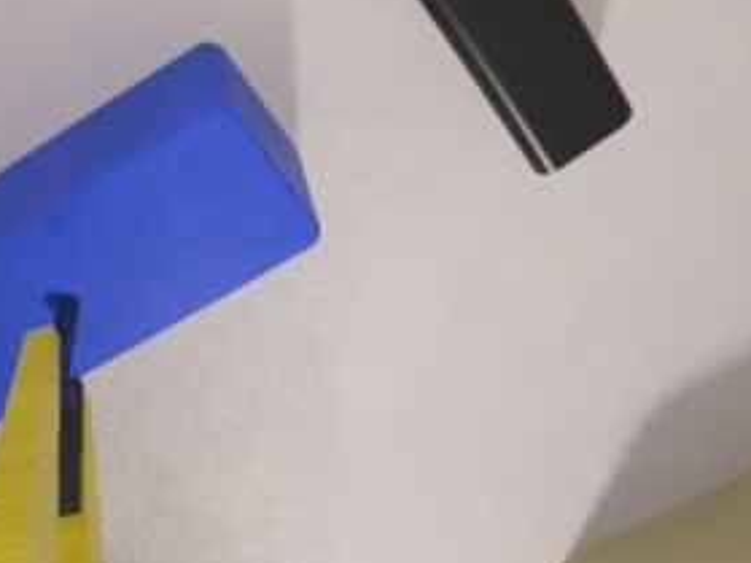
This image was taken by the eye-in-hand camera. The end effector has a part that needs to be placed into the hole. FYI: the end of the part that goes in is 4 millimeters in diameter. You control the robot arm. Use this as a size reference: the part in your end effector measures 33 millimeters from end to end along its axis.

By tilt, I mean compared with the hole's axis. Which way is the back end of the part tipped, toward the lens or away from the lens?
Toward the lens
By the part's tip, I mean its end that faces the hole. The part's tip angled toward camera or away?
away
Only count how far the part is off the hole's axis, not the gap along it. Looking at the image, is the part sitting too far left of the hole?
No
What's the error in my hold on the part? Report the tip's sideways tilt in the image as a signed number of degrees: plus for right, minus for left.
4°
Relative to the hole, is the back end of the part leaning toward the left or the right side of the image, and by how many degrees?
Toward the left side, 4 degrees
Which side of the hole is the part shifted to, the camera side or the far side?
The camera side, 6.1 mm.
